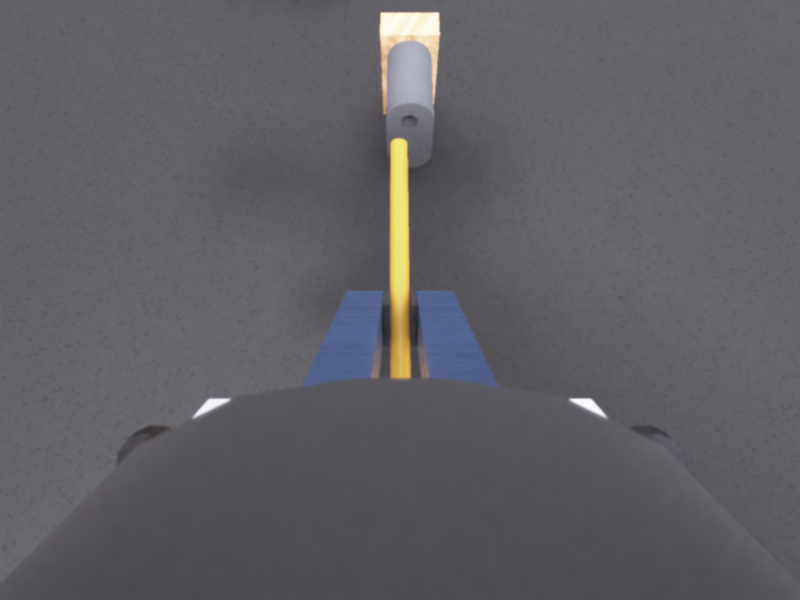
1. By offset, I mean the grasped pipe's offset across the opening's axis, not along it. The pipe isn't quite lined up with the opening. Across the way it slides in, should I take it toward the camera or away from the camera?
toward
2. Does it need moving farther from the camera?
No.
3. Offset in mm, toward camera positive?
-2.0 mm
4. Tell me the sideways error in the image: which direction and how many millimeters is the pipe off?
Left, 3.9 mm
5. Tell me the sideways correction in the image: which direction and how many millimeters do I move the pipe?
Right, 3.9 mm
